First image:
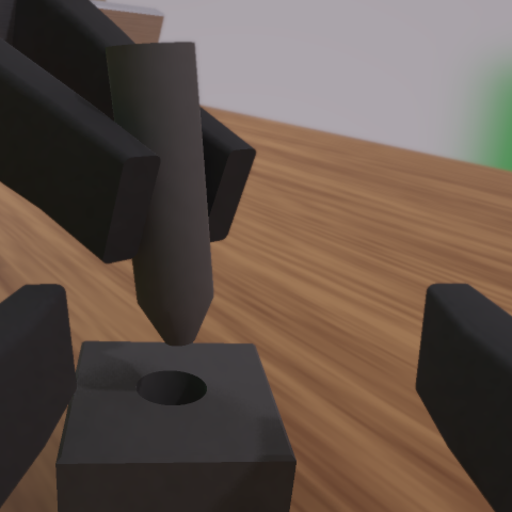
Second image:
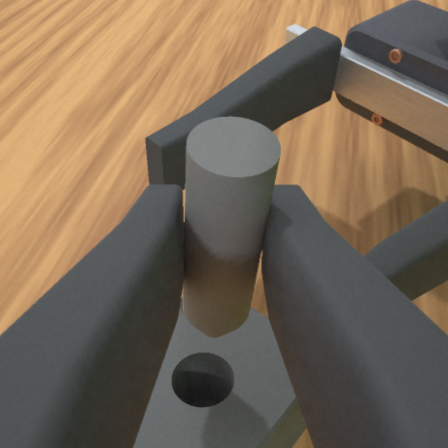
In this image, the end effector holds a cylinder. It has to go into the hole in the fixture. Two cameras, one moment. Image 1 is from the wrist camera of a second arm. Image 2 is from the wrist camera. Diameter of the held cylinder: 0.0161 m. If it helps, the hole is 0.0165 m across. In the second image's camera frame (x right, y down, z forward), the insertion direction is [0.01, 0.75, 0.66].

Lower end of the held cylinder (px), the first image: (180, 340)
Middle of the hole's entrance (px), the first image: (171, 387)
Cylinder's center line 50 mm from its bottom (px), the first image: (154, 90)
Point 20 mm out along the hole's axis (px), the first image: (174, 307)
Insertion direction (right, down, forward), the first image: [-0.08, 0.91, 0.42]
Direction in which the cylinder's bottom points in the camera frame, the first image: [0.06, 0.92, 0.39]
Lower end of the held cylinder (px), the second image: (213, 326)
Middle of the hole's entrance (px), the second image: (202, 378)
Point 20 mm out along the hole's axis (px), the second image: (200, 330)
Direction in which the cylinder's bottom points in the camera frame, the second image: [-0.06, 0.67, 0.74]
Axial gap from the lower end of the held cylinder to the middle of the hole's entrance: 14.9 mm
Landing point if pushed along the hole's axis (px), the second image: (214, 361)
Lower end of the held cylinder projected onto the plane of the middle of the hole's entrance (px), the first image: (177, 400)
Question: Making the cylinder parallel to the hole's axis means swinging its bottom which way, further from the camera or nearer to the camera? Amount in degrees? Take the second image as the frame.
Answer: Nearer, 7°
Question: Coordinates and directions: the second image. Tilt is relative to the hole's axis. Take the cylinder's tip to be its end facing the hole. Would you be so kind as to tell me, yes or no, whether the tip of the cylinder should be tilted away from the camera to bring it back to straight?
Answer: No
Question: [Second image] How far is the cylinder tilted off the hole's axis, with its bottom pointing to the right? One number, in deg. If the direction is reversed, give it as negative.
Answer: -4
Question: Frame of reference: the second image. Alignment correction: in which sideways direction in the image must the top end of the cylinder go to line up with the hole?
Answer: Left
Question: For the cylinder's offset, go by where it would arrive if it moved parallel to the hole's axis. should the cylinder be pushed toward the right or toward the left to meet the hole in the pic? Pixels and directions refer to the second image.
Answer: toward the left
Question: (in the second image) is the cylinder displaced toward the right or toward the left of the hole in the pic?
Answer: toward the right
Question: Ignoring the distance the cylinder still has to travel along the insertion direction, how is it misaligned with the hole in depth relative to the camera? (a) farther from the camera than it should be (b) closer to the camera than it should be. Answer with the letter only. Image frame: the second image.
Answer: a
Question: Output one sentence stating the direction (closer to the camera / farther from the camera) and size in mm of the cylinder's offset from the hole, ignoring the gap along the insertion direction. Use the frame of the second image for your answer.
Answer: The cylinder is 5.2 mm farther from the camera.
